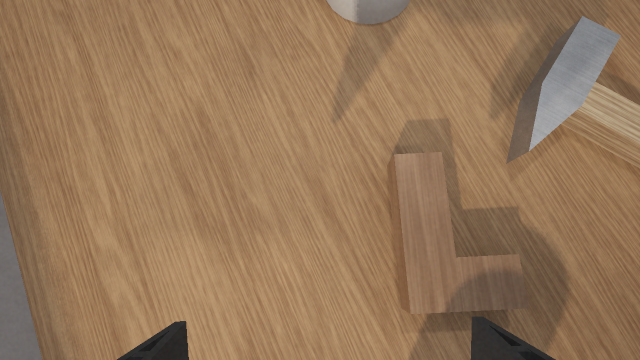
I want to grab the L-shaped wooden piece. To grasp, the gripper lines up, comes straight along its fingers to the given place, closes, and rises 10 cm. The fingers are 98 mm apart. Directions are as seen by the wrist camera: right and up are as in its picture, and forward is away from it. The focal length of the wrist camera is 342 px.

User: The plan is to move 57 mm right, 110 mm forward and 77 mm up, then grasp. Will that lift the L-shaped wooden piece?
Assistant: Yes
